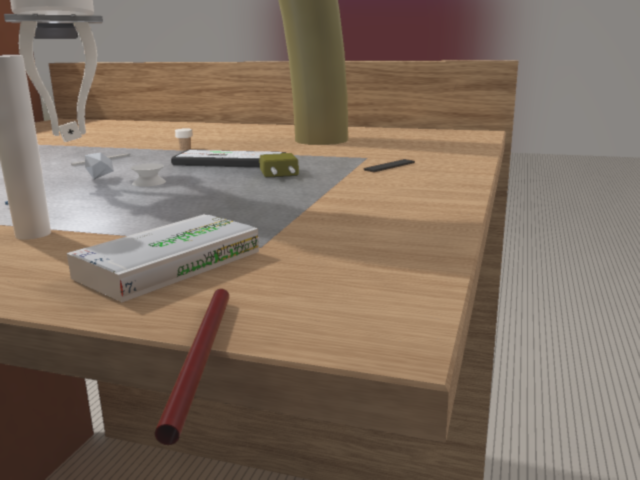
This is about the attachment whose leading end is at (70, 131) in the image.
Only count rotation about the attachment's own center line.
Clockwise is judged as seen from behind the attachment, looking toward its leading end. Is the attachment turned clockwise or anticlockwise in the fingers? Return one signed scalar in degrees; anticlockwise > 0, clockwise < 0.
-15

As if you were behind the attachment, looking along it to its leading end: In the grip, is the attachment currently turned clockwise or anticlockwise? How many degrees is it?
15° clockwise

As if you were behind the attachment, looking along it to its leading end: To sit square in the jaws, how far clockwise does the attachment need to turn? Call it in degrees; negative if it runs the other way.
-15

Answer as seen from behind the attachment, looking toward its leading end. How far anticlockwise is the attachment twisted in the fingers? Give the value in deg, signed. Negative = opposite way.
-15
